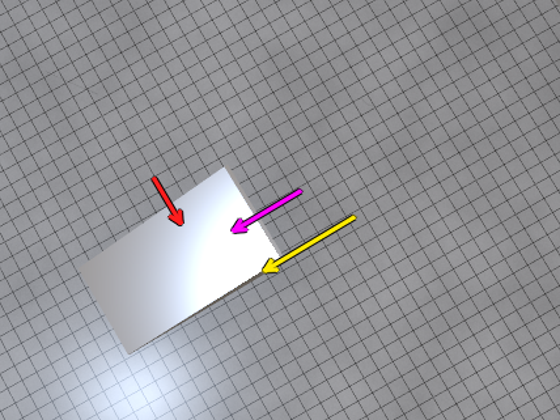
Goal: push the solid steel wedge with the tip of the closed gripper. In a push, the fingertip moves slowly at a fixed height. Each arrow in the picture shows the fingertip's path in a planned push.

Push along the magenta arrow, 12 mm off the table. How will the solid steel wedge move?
It slides along with almost no turn.
